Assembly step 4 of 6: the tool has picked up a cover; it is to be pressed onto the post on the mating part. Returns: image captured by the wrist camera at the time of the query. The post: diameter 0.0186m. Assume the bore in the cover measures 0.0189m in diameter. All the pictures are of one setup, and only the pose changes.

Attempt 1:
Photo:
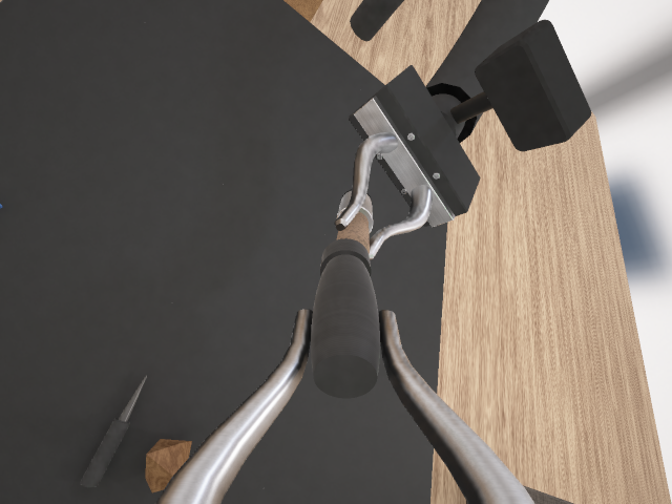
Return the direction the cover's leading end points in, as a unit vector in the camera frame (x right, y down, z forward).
[0.04, -0.47, 0.88]

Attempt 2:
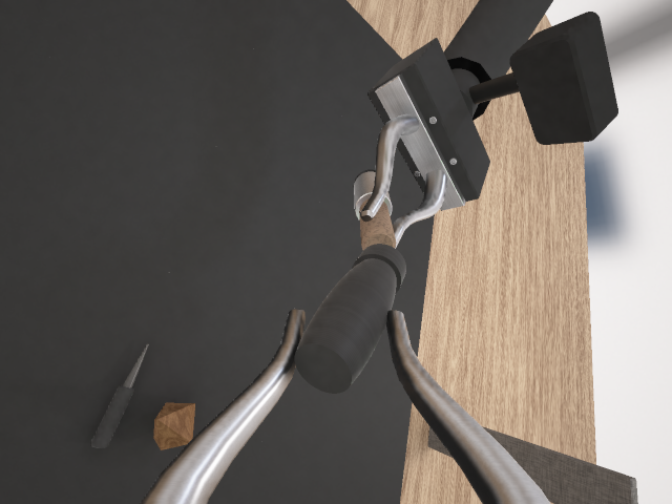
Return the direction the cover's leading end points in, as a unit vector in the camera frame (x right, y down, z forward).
[0.39, -0.40, 0.83]

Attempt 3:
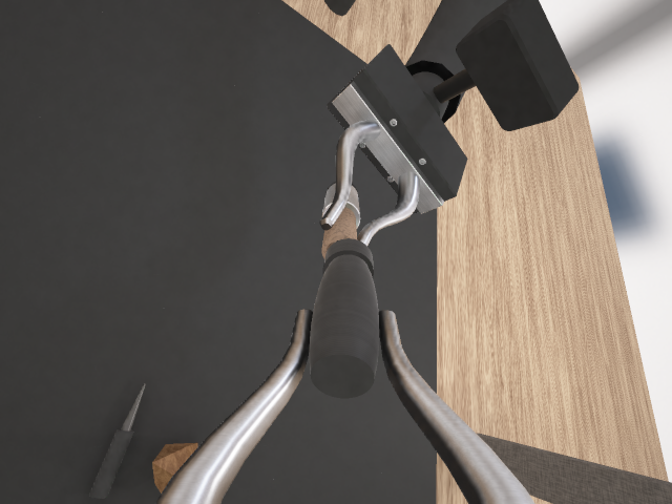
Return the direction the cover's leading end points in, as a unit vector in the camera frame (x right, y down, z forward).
[0.07, -0.47, 0.88]

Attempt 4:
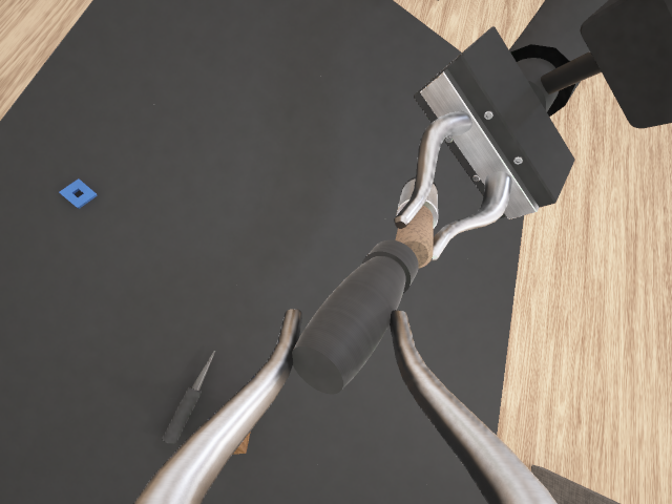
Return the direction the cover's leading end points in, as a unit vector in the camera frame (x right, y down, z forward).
[0.49, -0.45, 0.75]

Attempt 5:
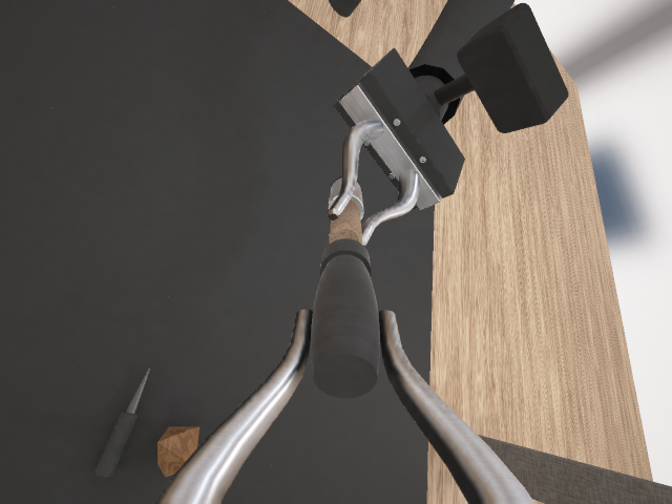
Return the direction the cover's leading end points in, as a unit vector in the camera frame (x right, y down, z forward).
[0.04, -0.47, 0.88]

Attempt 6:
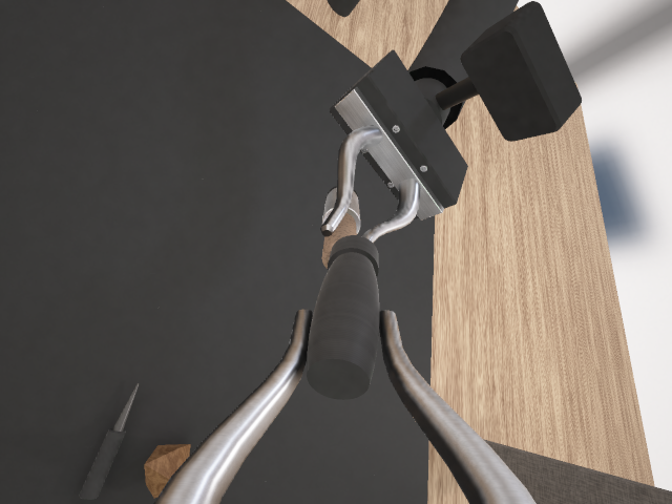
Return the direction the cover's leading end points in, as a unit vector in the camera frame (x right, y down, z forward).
[0.13, -0.51, 0.85]

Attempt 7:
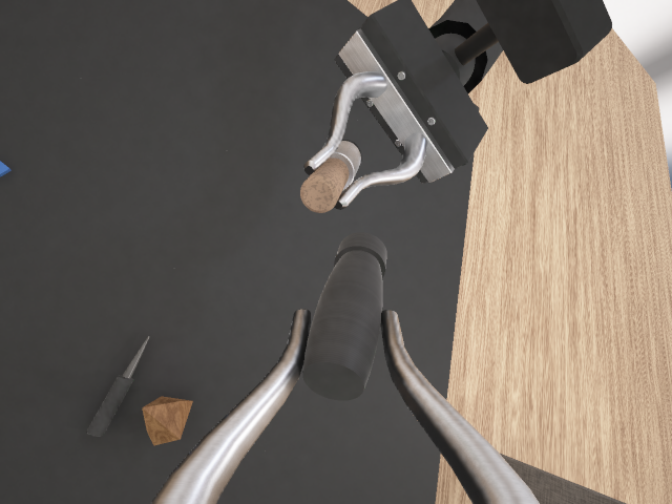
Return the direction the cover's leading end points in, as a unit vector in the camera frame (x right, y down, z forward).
[0.20, -0.55, 0.81]

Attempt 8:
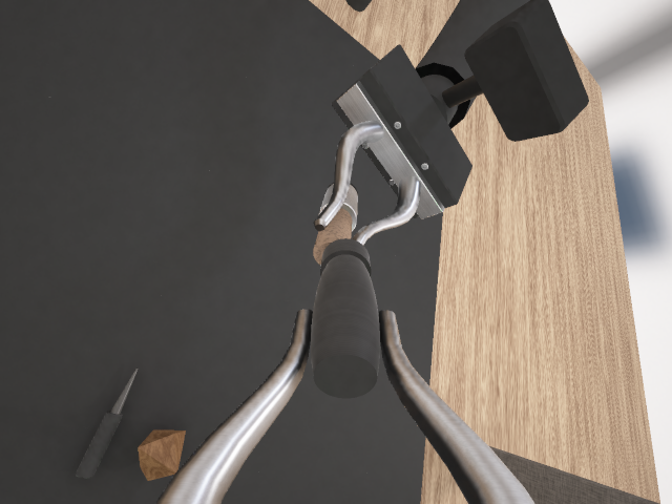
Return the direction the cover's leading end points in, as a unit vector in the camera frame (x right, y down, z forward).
[0.04, -0.47, 0.88]
